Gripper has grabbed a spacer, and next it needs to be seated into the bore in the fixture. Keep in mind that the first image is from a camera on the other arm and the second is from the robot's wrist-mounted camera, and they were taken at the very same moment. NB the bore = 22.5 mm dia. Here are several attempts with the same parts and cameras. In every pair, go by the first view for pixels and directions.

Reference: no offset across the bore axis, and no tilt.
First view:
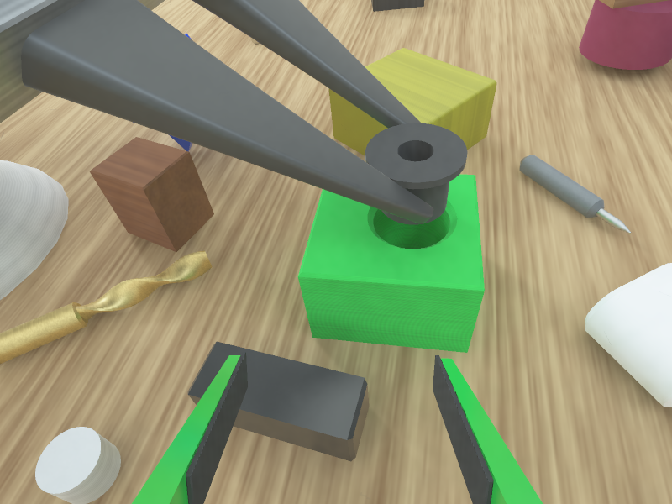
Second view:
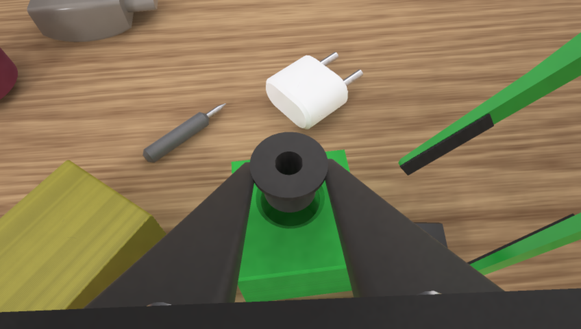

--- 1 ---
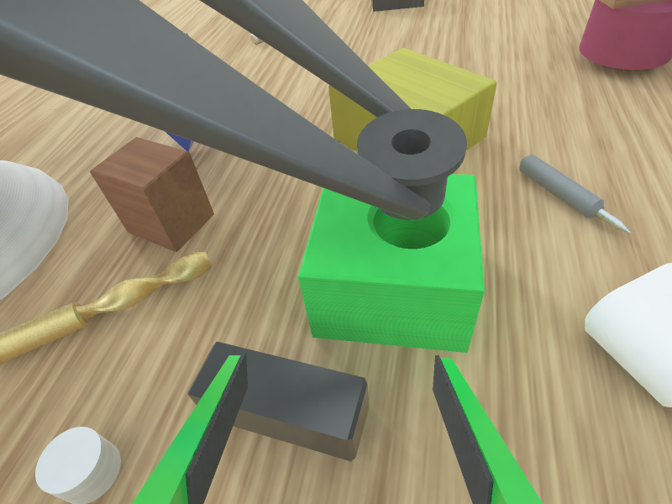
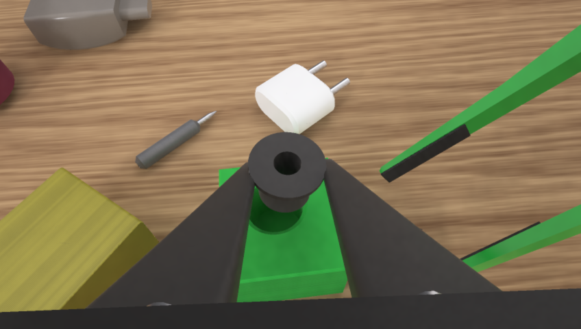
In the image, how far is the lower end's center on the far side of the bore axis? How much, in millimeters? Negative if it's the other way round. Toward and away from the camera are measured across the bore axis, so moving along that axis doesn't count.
-4

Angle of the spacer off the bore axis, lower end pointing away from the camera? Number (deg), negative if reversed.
5

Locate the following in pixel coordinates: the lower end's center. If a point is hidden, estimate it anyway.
x=408, y=193

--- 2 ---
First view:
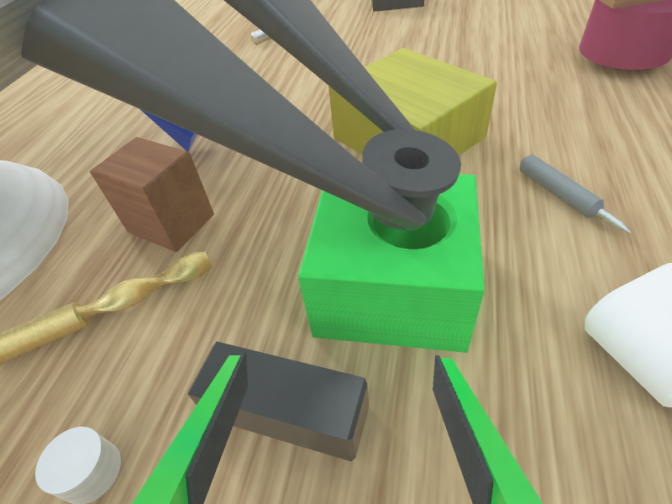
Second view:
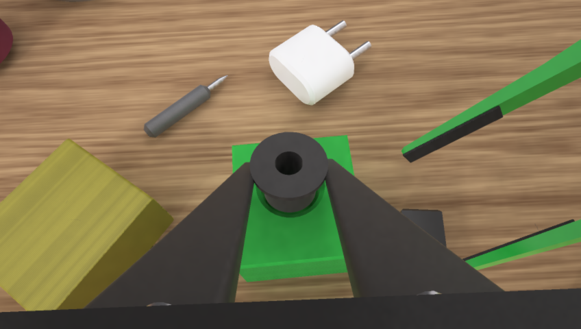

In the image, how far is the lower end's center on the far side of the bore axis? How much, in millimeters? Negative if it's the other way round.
0

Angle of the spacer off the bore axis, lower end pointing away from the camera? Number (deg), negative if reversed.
1

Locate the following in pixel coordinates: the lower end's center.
x=400, y=205
